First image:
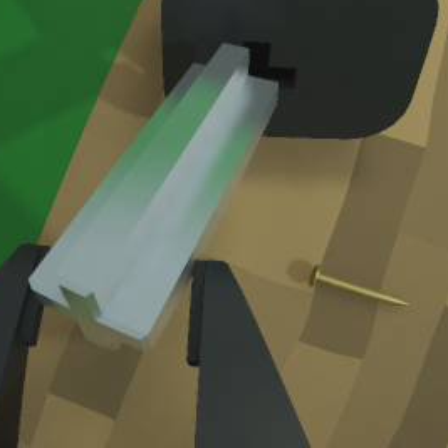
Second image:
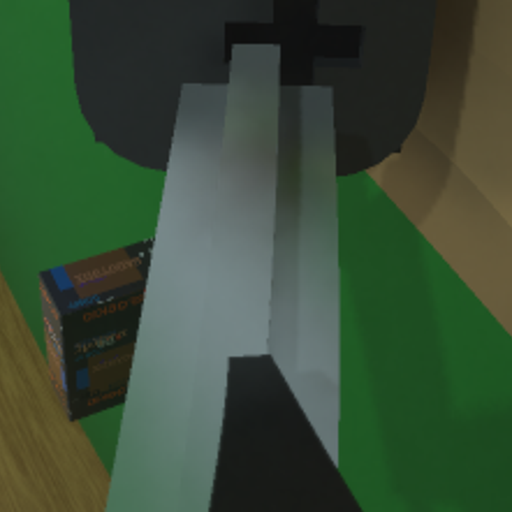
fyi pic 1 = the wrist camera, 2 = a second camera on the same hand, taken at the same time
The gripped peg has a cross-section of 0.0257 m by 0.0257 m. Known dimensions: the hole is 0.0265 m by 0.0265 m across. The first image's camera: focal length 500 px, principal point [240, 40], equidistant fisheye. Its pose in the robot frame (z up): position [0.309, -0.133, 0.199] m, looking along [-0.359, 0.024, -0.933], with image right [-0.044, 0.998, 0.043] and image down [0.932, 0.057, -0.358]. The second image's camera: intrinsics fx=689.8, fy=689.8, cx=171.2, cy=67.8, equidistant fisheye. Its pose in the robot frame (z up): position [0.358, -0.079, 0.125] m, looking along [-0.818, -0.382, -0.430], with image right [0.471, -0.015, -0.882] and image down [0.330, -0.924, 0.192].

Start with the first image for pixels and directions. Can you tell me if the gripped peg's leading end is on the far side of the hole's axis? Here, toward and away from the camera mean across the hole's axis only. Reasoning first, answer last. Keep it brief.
The first image: leading end at [236, 81], hole at [253, 76]
The second image: leading end at [257, 96], hole at [294, 45]
Let g be the gap along the axis, d the offset away from the first image's camera, and s the offset to the right in the first image
s ≈ -5.3 mm
In the first image it looks 1.2 mm out along the axis: 0.62 g + 0.79 d + 0.02 s = 1.2
In the second image it looks -7.7 mm across the axis (right is positive): 0.99 d + 0.11 s = -7.7
Solving: g = 11.3 mm, d = -7.2 mm
Answer: no
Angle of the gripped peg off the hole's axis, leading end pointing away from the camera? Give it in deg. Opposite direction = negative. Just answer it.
3
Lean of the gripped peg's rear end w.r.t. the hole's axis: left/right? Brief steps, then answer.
Leading end at [236, 81]
50 mm back along its center line: [158, 206]
If it were straight, that would be at [232, 224]
The difference has a component of 74.4 px left
At about 4.59 px/mm, that's 74.4 / 4.59 = 16.2 mm
Its rear end leans asin(16.2 / 50) = 19° that way, so its leading end points right
Answer: left
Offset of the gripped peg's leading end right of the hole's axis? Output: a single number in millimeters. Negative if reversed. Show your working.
Leading end at [236, 81], hole at [253, 76]
Gap along the axis ≈ 11.2 mm
Pushed straight in, it lands at [237, 58]
Its miss has a component of 17.0 px left
Scale that way ≈ 3.21 px/mm
Offset = 17.0 / 3.21 = 5.3 mm
Answer: -5.3
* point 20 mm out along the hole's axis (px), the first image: [254, 119]
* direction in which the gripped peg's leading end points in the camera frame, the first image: [0.34, -0.49, 0.80]
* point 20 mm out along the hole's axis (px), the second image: [300, 88]
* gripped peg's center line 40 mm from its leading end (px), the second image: [243, 296]
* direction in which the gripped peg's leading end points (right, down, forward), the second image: [0.13, -0.66, 0.74]
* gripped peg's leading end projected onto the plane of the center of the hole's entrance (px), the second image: [257, 72]
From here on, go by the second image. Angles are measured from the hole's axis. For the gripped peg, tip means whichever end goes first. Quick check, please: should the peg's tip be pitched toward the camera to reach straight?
No
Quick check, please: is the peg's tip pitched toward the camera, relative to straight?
Yes
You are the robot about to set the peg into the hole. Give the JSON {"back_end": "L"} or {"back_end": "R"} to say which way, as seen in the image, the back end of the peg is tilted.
{"back_end": "L"}
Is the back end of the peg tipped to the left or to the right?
left
